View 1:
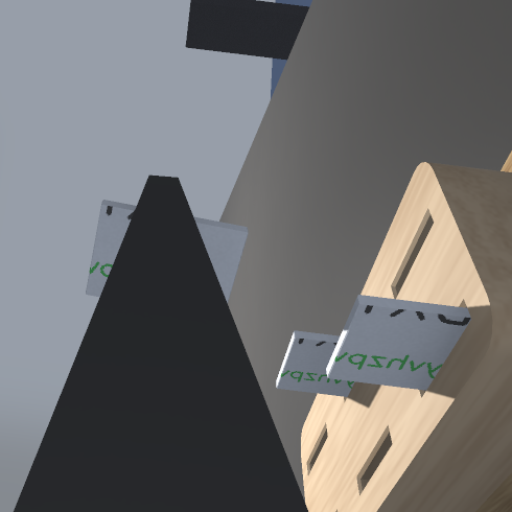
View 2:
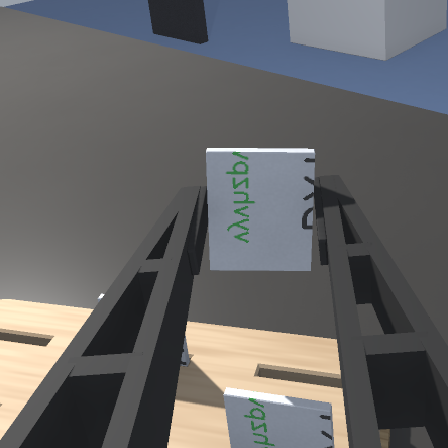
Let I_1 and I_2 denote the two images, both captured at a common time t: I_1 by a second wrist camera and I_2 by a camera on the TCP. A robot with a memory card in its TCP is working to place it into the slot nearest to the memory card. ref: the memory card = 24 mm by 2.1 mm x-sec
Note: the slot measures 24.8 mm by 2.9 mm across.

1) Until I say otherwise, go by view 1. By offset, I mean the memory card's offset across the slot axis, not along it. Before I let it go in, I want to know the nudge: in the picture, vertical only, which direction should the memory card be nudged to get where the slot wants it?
Up

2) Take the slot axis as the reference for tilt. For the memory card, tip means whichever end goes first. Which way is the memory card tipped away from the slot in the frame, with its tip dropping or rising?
dropping

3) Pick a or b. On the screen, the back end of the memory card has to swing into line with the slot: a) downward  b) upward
a

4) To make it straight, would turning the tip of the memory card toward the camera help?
Yes

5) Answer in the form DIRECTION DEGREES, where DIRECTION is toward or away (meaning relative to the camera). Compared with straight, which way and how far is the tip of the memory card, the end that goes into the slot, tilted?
away 4

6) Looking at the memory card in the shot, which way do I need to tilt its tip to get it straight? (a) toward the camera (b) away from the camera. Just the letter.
a
